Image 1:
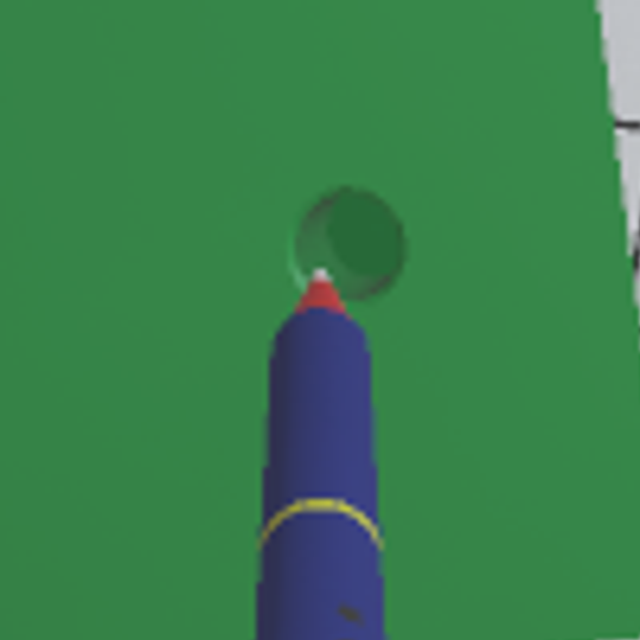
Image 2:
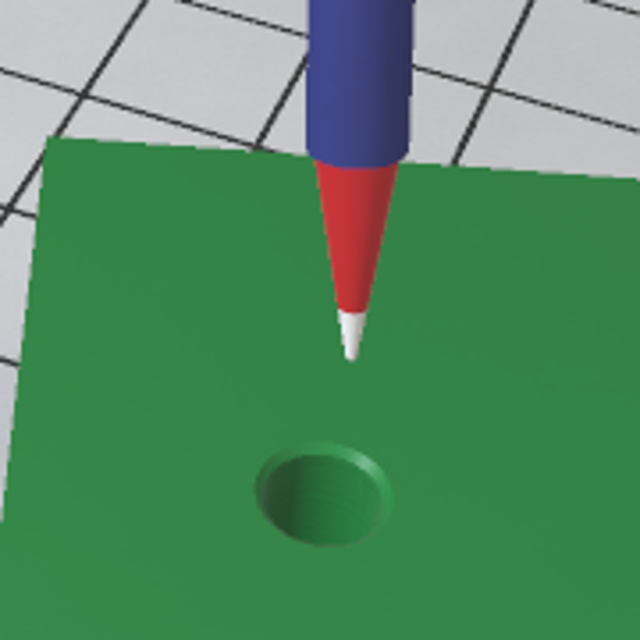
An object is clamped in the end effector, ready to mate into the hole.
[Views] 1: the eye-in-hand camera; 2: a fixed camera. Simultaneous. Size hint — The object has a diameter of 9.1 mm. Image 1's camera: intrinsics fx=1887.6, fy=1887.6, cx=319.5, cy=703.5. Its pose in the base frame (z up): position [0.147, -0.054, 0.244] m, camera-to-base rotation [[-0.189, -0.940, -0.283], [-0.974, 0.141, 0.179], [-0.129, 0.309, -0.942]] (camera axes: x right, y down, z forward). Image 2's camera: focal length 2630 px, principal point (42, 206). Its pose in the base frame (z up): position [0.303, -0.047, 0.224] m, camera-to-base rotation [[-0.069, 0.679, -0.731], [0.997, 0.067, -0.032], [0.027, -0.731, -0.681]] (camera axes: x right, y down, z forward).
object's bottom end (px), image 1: (320, 272)
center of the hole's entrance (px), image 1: (346, 249)
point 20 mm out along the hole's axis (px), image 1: (323, 265)
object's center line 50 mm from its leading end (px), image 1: (320, 495)
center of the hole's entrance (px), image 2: (323, 493)
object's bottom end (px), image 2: (351, 357)
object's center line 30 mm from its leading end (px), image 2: (359, 57)
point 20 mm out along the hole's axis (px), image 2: (345, 349)
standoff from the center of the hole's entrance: 18.2 mm
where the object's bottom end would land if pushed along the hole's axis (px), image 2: (330, 488)
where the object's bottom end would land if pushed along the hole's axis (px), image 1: (341, 256)
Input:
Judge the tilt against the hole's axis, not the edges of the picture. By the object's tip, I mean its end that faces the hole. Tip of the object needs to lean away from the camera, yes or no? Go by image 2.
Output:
Yes
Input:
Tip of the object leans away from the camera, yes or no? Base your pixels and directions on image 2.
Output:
No
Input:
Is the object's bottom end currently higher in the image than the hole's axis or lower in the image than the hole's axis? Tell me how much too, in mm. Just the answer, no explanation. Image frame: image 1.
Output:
lower, 0.8 mm
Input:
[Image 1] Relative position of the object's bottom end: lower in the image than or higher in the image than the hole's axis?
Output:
lower
